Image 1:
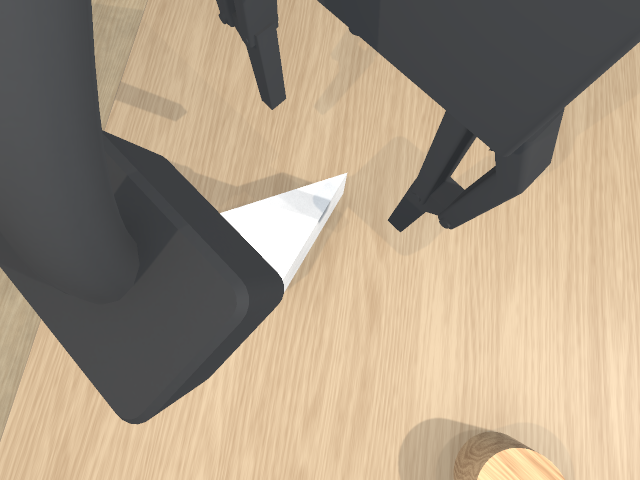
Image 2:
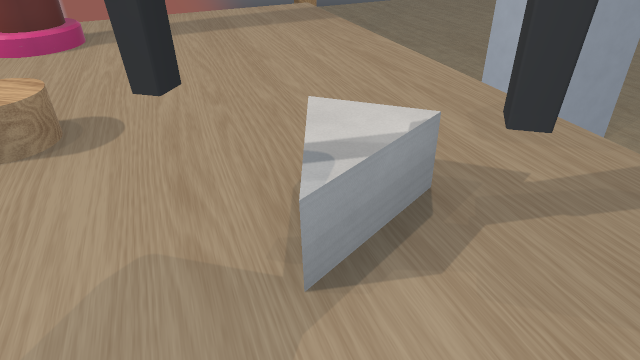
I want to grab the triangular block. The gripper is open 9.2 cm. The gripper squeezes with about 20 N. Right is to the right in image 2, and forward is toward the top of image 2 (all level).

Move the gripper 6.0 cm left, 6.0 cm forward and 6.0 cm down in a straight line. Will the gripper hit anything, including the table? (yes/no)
yes
